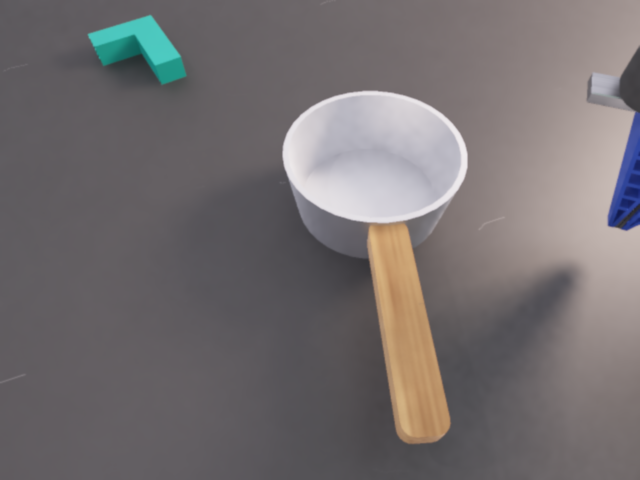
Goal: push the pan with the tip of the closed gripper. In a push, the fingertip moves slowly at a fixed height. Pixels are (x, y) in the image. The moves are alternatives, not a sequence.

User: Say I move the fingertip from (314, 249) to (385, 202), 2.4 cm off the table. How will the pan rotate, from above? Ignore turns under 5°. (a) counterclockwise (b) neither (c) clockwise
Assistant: a

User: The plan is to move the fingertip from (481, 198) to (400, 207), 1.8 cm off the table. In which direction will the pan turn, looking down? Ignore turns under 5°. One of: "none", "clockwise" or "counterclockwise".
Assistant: clockwise

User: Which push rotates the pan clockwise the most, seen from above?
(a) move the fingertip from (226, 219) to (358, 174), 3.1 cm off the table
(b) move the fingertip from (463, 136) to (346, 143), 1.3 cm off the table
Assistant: (a)
